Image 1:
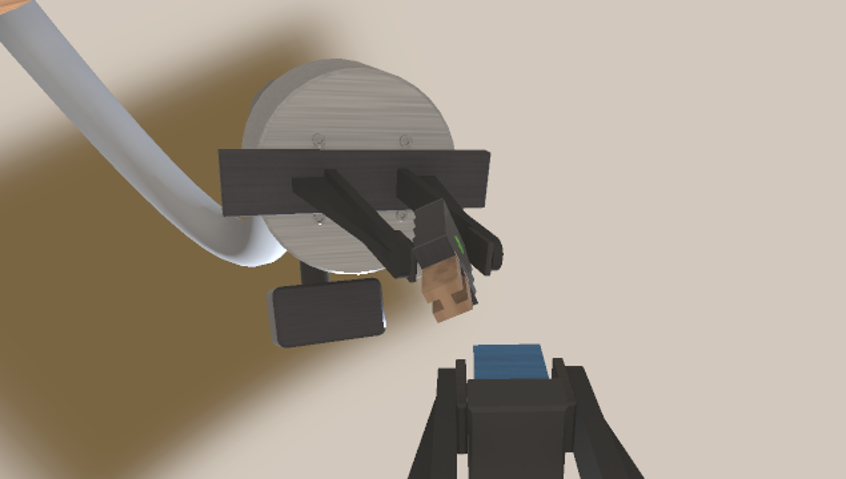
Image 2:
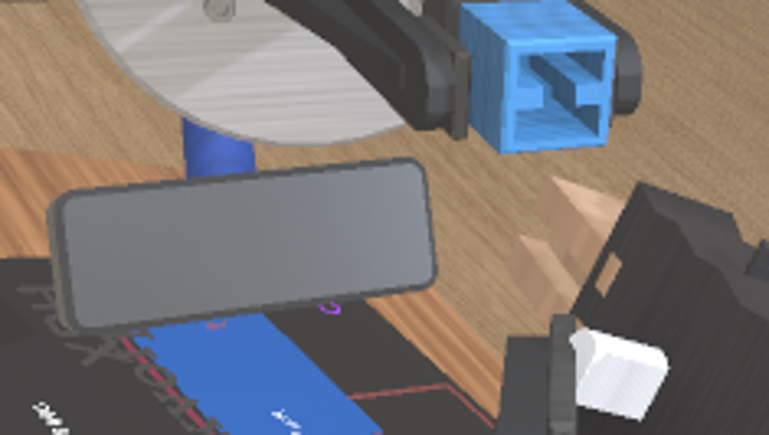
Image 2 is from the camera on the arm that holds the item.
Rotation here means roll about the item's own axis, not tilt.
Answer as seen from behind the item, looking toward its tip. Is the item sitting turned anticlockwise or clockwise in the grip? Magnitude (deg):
29.4 deg clockwise

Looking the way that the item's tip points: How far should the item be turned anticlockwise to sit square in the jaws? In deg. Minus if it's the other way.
29.4

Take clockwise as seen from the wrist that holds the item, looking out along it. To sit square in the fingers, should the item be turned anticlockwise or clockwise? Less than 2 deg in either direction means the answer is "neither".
Anticlockwise

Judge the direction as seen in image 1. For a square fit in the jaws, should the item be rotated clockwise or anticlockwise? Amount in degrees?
29.4 deg clockwise
